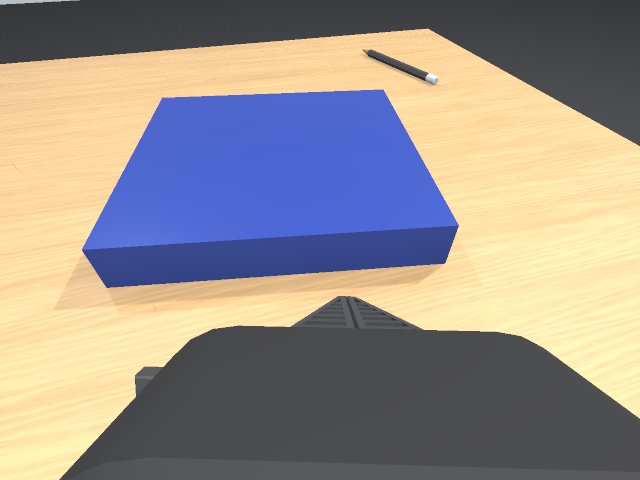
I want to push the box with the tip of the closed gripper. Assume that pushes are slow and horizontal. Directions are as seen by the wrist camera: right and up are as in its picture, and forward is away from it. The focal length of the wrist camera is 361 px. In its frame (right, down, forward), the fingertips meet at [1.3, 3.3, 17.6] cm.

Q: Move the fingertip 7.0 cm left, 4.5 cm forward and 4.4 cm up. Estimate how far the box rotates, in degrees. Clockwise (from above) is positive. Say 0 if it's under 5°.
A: 16

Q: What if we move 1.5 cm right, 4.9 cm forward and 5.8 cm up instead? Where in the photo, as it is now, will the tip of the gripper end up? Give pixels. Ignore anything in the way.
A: [365, 199]

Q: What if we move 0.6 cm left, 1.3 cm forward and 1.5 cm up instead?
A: [333, 275]

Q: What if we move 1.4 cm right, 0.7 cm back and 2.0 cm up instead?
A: [377, 267]

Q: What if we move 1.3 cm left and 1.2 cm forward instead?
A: [320, 303]

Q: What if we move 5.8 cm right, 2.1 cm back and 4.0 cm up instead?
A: [485, 223]

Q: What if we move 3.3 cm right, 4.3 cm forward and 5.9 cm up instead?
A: [394, 197]
